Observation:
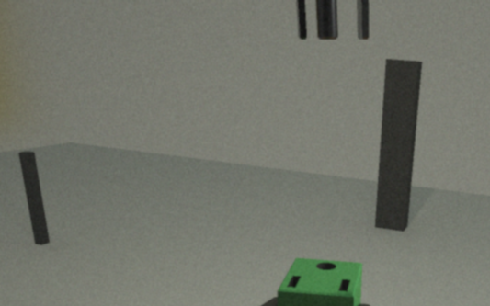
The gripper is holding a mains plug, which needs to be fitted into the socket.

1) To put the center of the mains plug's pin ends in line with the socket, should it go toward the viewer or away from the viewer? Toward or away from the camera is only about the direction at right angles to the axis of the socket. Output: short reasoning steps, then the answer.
Tip at [330, 39], socket at [322, 275]
Gap along the axis ≈ 55.6 mm
Pushed straight in, it lands at [327, 272]
Its miss has a component of 2.4 px away from the viewer
Scale that way ≈ 1.57 px/mm
Offset = 2.4 / 1.57 = 1.5 mm
Answer: Toward
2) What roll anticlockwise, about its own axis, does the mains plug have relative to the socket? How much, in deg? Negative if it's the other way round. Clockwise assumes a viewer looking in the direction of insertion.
15
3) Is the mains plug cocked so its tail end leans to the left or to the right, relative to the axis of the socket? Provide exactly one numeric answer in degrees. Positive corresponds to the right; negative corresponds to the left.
-3
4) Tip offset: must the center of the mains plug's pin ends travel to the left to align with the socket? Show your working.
Tip at [330, 39], socket at [322, 275]
Gap along the axis ≈ 55.6 mm
Pushed straight in, it lands at [327, 272]
Its miss has a component of 4.6 px to the right
Scale that way ≈ 3.88 px/mm
Offset = 4.6 / 3.88 = 1.2 mm
Answer: Yes
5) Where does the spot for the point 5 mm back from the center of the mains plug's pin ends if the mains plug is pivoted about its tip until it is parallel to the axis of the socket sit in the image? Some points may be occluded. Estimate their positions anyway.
[331, 13]
